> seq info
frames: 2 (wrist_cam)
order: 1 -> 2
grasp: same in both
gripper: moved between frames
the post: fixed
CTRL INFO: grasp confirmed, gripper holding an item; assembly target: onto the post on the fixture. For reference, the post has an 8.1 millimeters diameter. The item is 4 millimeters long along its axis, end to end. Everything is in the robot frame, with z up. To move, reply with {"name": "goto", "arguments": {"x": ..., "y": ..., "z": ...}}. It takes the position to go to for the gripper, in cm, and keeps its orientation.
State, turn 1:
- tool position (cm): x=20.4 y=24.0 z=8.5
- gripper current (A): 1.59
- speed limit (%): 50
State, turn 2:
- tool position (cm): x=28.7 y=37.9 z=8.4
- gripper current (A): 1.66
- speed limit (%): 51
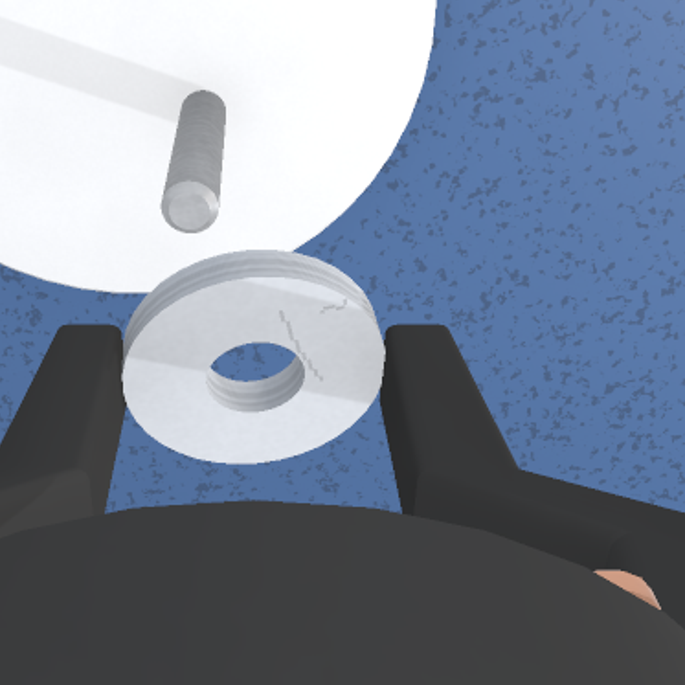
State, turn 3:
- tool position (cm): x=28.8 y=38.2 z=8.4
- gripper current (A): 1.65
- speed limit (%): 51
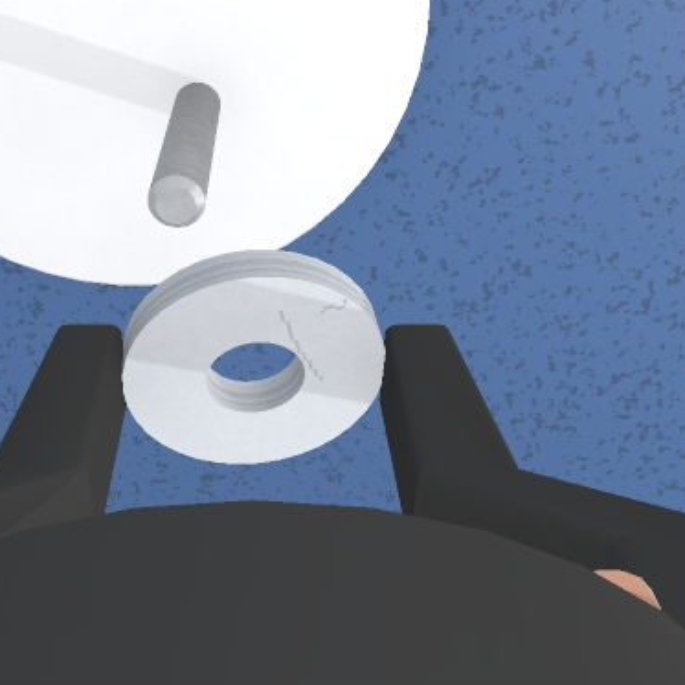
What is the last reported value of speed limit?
51%
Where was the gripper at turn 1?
x=20.4 y=24.0 z=8.5
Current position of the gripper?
x=28.8 y=38.2 z=8.4
